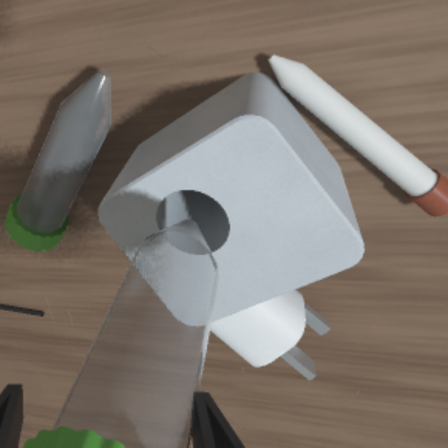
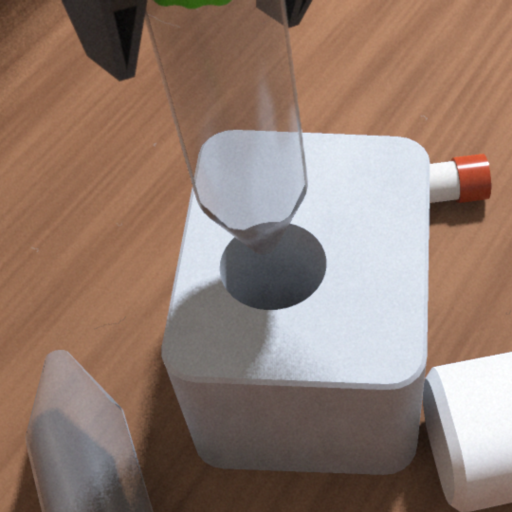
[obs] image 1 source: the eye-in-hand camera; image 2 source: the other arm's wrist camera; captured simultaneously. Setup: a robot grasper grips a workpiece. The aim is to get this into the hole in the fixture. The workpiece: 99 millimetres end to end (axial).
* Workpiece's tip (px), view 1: (189, 227)
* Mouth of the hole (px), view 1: (192, 222)
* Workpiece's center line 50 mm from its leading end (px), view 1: (154, 334)
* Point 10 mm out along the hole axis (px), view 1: (187, 239)
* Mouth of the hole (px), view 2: (273, 264)
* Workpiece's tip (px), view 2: (264, 244)
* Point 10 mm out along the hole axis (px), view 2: (270, 242)
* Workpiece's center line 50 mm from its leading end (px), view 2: (234, 103)
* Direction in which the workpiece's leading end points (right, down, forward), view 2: [0.00, 0.57, 0.82]
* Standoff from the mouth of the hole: 7 mm
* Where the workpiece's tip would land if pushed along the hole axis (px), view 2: (266, 259)
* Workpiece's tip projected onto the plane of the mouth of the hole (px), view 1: (192, 216)
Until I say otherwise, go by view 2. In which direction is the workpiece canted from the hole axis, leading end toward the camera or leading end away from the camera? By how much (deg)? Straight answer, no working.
Toward, 1 degree
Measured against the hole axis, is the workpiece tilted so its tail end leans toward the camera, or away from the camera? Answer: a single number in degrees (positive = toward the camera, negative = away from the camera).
-1
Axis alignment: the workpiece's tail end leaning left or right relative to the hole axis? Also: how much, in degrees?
Left, 2 degrees
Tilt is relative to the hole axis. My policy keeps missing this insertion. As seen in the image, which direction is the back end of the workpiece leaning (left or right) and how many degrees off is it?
Left, 2 degrees
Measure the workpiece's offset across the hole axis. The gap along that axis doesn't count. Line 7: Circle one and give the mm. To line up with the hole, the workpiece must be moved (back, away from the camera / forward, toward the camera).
Forward, toward the camera, 2 mm
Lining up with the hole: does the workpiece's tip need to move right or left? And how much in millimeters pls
Right, 2 mm
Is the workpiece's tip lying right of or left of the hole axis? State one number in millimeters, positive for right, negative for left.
-2
